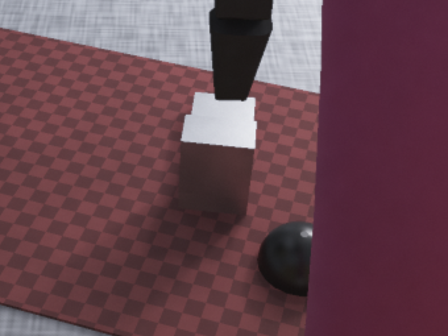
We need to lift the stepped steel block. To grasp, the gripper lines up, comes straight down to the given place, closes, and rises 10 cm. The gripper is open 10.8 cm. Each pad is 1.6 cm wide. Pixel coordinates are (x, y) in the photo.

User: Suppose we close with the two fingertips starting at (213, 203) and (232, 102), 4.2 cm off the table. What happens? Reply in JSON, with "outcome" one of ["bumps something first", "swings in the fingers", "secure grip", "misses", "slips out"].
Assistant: {"outcome": "secure grip"}
